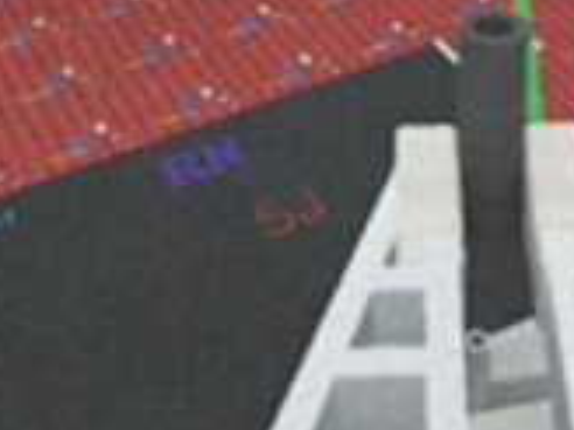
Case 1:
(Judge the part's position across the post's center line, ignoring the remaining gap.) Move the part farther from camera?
Yes

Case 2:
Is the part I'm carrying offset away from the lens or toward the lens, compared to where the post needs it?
It's offset toward the lens.

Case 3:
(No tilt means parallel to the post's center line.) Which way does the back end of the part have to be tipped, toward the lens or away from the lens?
Toward the lens

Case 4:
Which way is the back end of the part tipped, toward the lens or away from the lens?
Away from the lens

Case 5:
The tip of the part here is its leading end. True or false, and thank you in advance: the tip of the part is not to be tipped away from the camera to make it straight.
False

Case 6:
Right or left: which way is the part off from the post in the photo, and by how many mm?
Right, 1 mm

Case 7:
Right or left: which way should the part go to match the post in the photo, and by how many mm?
Left, 1 mm
